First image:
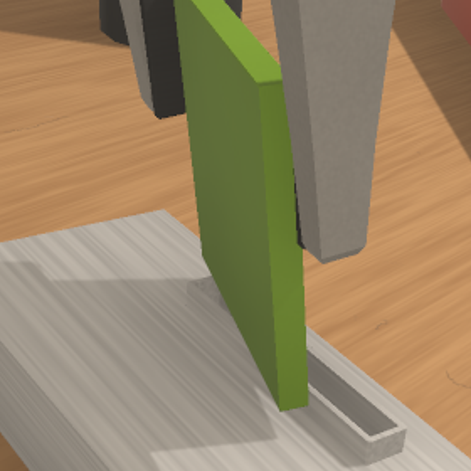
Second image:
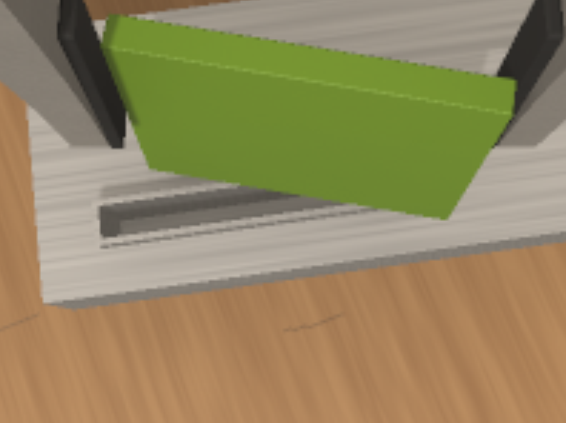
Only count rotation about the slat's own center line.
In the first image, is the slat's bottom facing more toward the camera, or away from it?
Away
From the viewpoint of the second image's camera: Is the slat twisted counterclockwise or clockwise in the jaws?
Clockwise
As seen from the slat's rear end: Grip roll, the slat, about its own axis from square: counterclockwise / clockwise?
Clockwise
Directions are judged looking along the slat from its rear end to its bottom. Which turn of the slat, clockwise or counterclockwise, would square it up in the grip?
Counterclockwise
